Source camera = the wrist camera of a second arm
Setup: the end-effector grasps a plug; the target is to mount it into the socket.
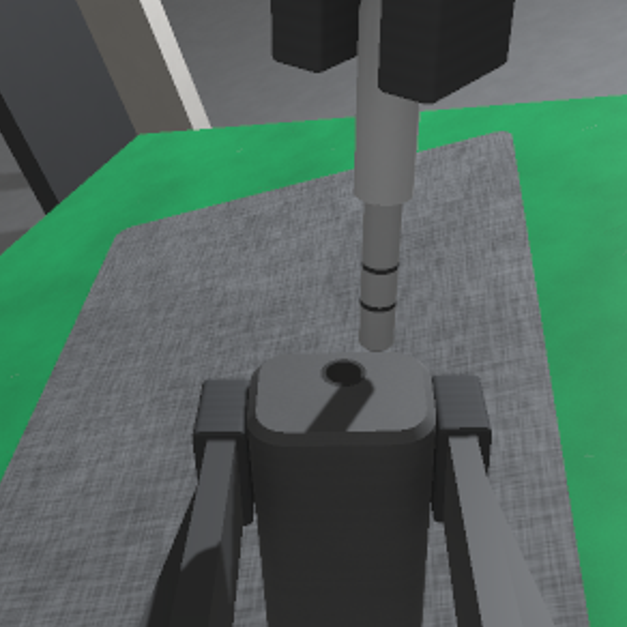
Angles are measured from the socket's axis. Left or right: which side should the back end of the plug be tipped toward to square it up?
Left

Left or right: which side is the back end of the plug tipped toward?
Right

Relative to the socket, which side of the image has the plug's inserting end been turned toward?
Left

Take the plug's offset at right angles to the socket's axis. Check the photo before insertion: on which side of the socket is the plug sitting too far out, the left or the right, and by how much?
The right, 5.9 mm

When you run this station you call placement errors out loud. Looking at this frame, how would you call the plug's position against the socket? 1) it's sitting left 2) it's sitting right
2

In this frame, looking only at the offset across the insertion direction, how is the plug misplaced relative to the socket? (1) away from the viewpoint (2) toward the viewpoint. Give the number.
1

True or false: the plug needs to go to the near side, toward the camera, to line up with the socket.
True
